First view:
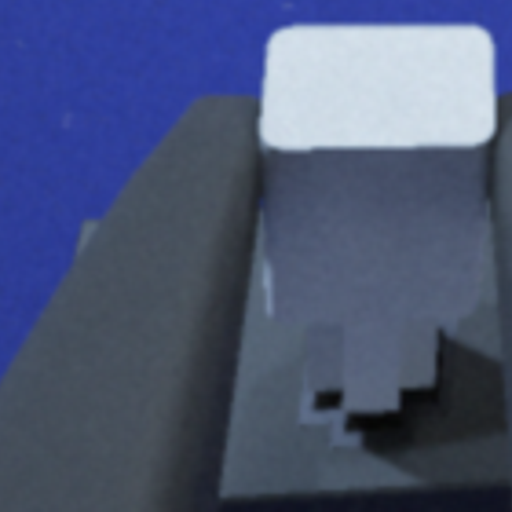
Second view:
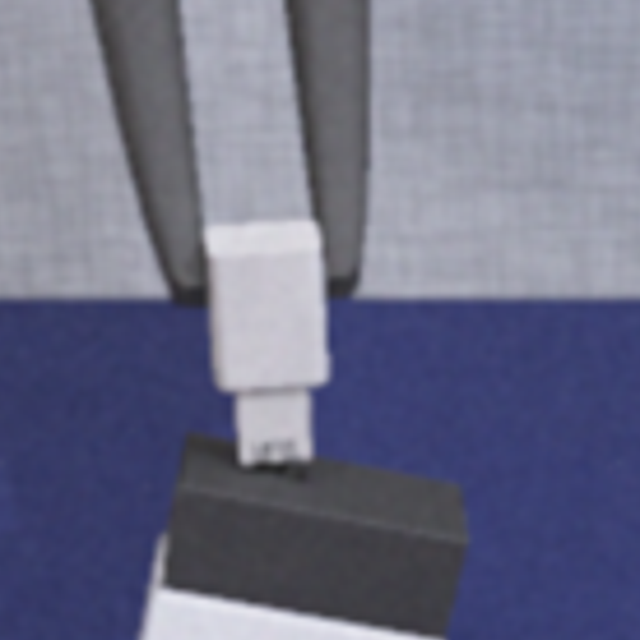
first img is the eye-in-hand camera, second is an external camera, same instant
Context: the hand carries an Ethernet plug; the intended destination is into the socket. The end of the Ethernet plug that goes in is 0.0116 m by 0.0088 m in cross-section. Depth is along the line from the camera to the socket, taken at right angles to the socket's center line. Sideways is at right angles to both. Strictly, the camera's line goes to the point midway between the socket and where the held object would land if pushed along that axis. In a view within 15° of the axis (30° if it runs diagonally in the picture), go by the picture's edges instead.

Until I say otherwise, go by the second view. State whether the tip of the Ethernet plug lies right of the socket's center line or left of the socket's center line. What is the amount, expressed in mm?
0.0 mm
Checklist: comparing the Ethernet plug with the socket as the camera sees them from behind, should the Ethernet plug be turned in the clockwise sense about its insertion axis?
Yes
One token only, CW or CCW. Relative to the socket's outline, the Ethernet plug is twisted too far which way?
CCW
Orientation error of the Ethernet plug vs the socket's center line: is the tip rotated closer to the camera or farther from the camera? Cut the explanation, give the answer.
farther
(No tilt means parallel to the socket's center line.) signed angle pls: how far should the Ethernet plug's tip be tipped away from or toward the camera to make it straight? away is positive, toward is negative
-10°
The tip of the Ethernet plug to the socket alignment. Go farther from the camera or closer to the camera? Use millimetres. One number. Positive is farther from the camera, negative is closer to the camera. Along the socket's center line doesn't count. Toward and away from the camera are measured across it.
0.0
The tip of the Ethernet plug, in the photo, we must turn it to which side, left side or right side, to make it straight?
left
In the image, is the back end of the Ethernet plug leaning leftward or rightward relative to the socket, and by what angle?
Leftward, 13°
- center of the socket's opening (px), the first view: [379, 369]
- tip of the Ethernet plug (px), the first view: [371, 357]
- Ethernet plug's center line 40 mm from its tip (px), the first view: [380, 84]
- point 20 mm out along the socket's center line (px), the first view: [324, 278]
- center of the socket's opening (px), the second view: [271, 467]
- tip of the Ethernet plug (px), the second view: [274, 452]
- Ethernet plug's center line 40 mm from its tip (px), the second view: [262, 238]
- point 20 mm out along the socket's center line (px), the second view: [294, 358]
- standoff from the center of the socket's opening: 2.8 mm
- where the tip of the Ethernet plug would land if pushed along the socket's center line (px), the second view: [271, 467]
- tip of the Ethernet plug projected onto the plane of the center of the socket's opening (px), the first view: [379, 369]
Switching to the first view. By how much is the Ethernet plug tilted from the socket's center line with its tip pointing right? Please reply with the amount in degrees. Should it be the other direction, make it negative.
-16
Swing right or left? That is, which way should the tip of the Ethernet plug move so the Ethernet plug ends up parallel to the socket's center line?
right
